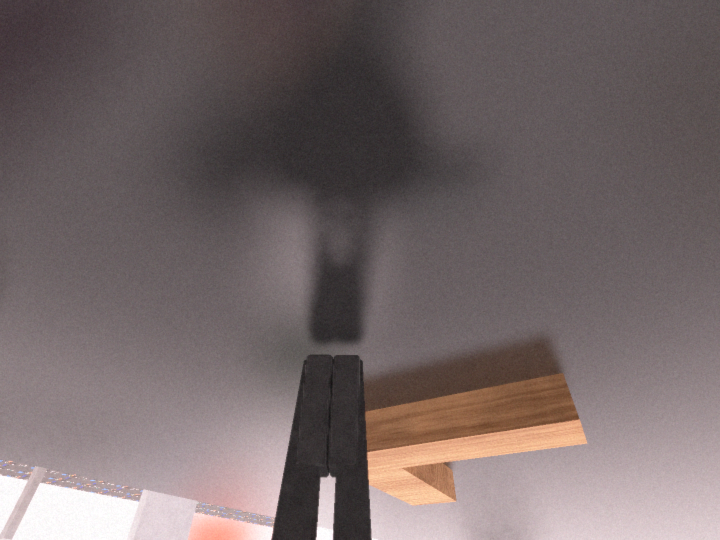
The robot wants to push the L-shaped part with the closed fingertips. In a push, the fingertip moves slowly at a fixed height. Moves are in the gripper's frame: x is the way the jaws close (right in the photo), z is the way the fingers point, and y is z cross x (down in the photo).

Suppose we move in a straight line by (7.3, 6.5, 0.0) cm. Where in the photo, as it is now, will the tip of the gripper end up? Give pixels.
(512, 435)

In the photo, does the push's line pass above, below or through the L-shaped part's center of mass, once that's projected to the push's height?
Above it

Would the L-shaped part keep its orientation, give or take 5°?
No.
